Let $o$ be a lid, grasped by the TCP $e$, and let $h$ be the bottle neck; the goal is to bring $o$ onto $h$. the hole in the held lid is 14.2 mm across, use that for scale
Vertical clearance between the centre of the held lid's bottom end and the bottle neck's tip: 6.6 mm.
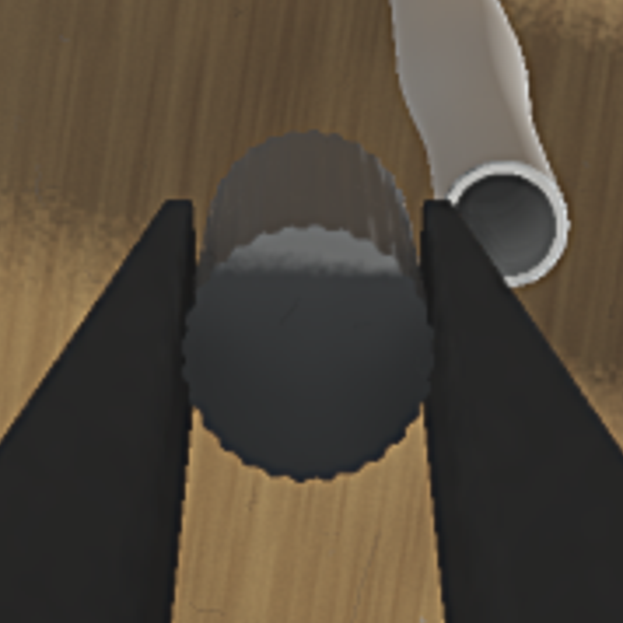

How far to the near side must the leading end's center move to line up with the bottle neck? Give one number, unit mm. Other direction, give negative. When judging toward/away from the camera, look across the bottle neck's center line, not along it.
-3.7
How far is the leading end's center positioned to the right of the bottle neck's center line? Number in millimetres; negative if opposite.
-19.5
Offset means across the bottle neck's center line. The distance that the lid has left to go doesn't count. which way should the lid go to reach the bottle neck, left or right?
right
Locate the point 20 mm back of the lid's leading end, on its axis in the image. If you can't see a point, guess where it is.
[308, 332]
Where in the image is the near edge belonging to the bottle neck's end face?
[498, 161]
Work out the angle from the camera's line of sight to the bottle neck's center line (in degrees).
25°
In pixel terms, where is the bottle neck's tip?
[503, 225]
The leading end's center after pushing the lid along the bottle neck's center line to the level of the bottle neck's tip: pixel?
[310, 203]
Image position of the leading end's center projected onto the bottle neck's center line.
[512, 255]
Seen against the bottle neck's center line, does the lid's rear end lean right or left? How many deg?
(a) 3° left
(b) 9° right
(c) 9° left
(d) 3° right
d
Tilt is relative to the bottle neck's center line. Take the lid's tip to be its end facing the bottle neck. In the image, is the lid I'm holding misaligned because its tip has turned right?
No
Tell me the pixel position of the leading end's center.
[308, 232]
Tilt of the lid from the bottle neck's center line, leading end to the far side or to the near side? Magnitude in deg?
Far side, 2°
